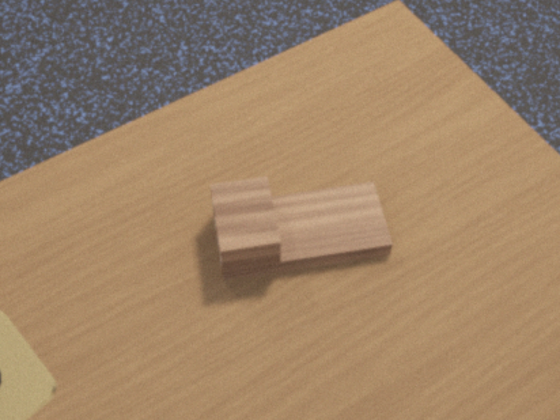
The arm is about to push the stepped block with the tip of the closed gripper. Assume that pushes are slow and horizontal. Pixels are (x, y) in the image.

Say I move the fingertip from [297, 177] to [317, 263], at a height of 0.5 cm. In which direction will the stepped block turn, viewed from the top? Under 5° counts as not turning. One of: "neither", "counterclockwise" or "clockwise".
clockwise
